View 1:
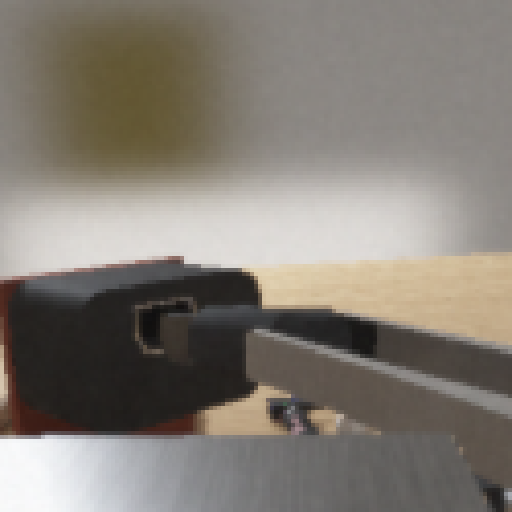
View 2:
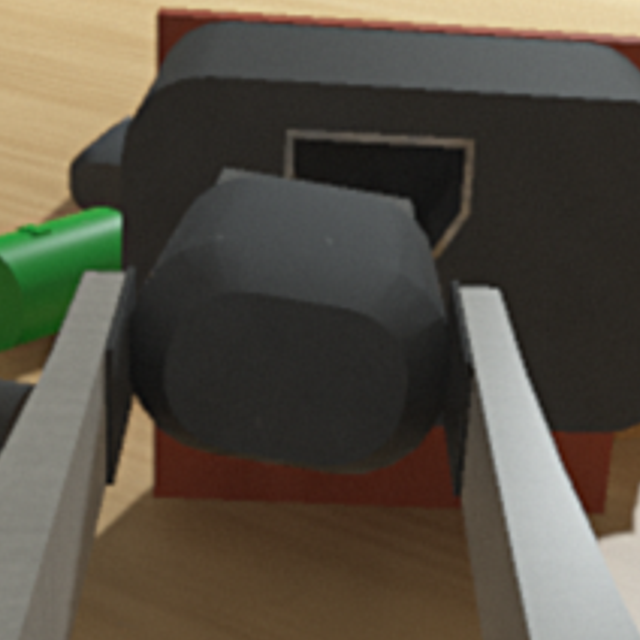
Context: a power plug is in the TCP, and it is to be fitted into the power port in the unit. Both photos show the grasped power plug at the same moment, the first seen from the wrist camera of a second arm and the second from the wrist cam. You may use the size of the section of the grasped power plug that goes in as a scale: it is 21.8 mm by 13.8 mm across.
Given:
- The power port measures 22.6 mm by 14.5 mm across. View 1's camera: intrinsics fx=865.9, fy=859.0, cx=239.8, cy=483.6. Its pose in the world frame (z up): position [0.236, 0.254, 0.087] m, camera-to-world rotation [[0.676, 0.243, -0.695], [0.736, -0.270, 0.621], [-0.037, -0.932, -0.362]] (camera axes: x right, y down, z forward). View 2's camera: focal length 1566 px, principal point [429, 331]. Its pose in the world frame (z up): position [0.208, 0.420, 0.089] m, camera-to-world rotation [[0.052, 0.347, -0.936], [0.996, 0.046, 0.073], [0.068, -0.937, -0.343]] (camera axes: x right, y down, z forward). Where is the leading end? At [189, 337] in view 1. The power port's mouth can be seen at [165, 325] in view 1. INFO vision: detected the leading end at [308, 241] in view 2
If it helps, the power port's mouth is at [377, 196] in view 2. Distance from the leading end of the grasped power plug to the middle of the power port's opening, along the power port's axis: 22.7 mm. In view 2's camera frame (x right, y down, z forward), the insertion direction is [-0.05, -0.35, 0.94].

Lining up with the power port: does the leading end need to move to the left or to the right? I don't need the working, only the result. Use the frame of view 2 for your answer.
right
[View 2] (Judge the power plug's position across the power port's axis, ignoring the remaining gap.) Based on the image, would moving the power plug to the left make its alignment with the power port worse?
Yes
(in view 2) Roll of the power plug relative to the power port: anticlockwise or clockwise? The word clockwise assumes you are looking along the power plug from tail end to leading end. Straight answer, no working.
clockwise
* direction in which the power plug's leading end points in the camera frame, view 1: [-0.66, -0.16, 0.74]
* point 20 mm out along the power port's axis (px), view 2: [381, 240]
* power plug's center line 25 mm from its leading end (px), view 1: [243, 340]
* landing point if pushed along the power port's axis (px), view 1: [144, 328]
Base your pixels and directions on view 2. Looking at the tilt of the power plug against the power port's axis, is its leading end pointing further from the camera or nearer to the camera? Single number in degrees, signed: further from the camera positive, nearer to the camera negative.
5
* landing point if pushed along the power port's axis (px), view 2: [312, 190]
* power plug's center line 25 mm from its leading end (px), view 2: [300, 290]
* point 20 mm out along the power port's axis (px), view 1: [205, 333]
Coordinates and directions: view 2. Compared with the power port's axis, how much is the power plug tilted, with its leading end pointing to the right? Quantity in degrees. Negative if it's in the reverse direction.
1
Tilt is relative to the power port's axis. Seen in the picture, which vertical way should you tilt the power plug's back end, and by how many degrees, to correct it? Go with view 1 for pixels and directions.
Down, 5°
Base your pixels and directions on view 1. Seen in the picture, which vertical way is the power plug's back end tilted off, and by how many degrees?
Up, 5°
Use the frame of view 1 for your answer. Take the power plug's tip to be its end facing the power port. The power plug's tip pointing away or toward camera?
away
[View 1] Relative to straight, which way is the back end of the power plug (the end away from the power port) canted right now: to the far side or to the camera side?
Camera side
